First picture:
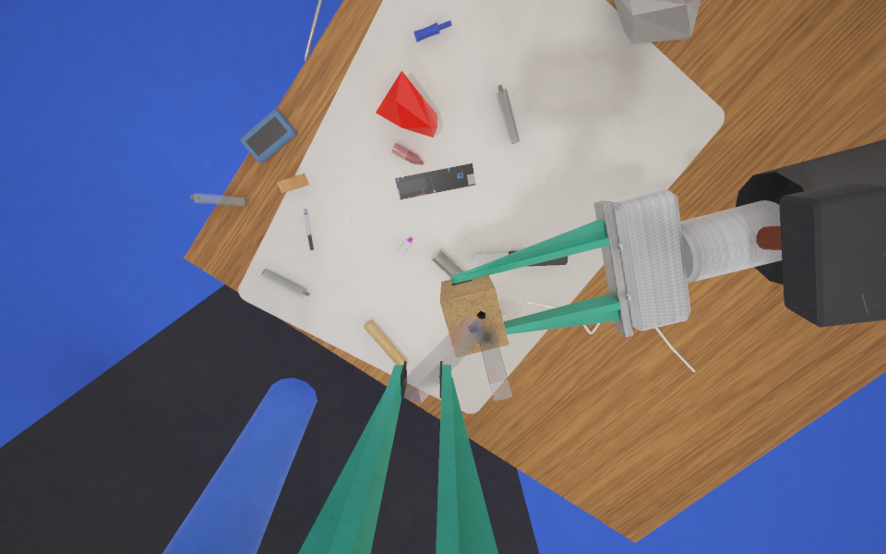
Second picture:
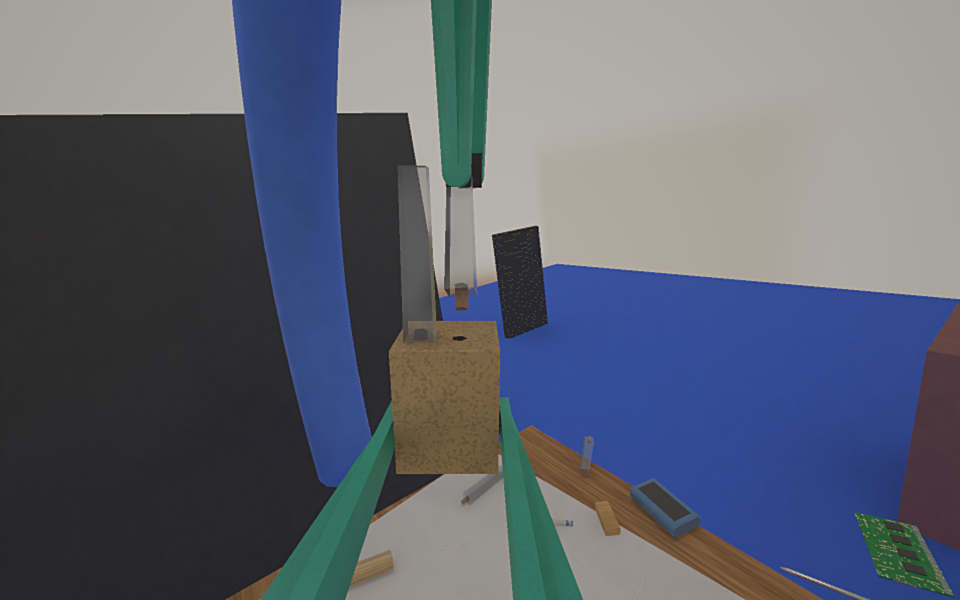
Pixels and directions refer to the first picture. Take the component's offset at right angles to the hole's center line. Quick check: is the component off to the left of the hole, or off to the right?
It's off to the left.
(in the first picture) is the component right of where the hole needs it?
no
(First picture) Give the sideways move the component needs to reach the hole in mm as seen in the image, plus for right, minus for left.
+2 mm
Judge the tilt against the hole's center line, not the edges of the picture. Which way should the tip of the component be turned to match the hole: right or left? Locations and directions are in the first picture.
Left
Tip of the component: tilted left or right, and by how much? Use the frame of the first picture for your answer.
Right by 32°
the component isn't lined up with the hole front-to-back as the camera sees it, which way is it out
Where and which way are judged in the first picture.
forward, toward the camera
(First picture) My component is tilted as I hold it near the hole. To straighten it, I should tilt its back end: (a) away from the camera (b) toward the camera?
b
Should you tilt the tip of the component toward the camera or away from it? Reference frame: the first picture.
away
